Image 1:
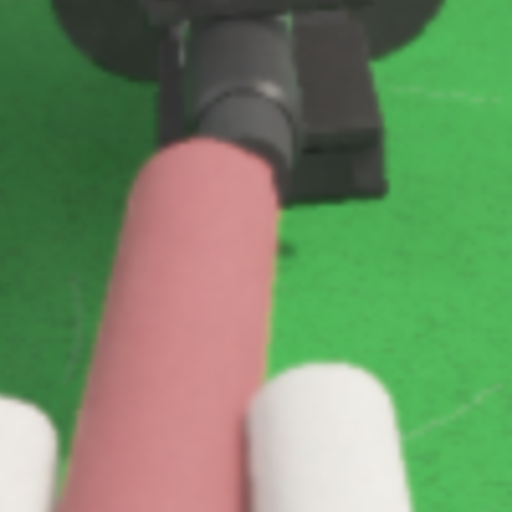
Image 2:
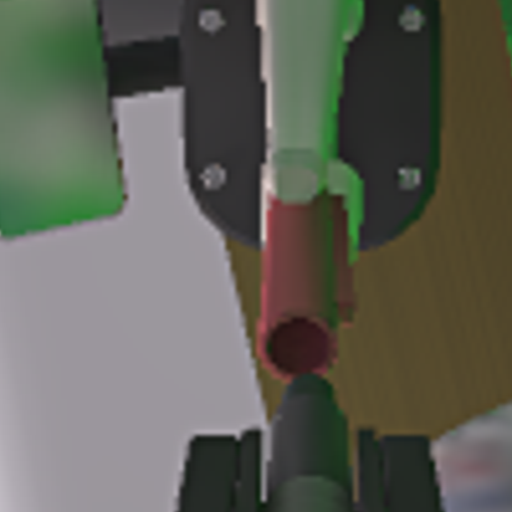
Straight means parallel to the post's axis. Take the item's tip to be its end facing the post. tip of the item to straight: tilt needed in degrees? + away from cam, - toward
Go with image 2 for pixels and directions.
-3.7°

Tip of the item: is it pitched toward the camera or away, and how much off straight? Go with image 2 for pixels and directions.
Away, 3.7°

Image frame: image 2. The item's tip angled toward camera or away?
away

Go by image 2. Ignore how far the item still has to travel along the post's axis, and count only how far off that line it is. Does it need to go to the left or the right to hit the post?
right

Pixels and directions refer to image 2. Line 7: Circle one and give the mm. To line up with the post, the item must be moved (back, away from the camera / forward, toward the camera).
Back, away from the camera, 3 mm

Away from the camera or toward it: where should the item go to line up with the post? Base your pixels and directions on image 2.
Away from it
